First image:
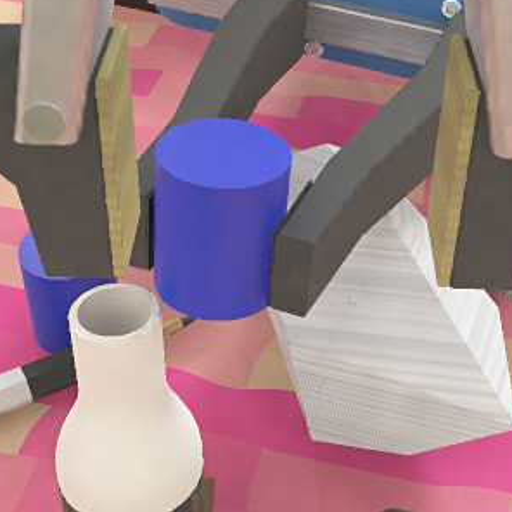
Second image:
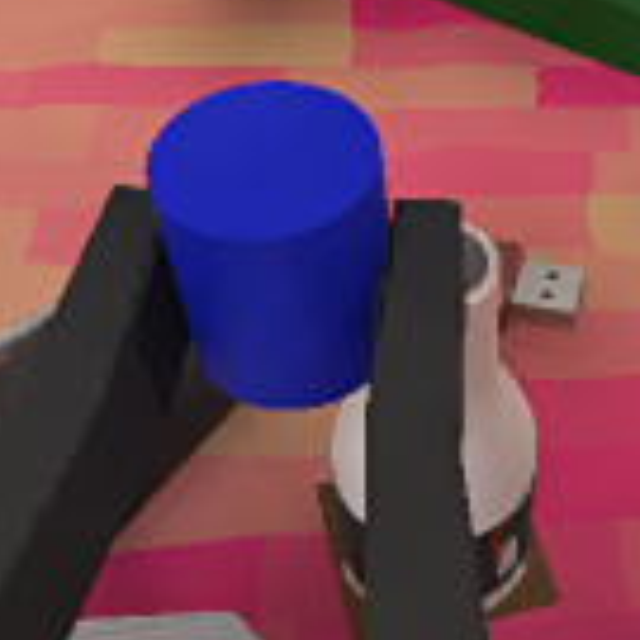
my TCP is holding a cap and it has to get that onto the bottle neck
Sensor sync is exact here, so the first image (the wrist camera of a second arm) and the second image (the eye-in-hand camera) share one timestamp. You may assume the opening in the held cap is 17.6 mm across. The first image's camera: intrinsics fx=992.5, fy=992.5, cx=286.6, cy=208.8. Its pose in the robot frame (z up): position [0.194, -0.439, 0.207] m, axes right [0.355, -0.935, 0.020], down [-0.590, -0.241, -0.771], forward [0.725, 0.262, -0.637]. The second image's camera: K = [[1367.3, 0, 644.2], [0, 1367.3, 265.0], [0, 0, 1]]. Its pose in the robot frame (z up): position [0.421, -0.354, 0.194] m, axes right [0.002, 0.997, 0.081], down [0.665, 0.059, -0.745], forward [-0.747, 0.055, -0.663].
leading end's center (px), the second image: (300, 330)
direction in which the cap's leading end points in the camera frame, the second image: [-0.06, 0.67, 0.74]
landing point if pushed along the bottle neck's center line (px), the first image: (217, 285)
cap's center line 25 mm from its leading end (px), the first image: (223, 162)
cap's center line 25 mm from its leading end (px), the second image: (268, 171)
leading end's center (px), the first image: (217, 281)
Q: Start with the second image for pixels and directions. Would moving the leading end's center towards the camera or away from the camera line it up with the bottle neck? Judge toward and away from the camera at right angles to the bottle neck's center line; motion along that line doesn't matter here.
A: away
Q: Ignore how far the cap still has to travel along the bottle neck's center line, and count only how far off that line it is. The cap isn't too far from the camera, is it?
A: No, it isn't.
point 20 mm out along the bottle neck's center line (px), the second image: (434, 135)
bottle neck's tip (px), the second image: (434, 261)
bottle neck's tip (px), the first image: (114, 311)
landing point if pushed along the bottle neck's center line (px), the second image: (300, 335)
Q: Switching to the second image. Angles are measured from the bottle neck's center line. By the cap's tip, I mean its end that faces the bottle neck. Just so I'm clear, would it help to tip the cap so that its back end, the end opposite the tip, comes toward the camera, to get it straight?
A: No
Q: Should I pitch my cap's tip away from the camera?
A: No.
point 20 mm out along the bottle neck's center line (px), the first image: (105, 217)
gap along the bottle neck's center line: 0.8 mm
